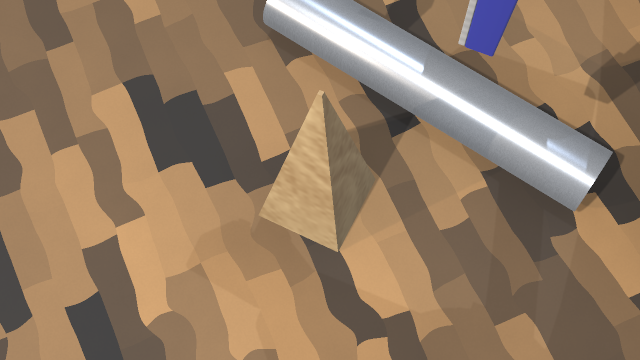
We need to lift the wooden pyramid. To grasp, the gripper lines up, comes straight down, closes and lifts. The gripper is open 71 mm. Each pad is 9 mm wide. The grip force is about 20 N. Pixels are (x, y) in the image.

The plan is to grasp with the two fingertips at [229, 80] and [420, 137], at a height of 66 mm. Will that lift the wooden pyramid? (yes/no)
yes
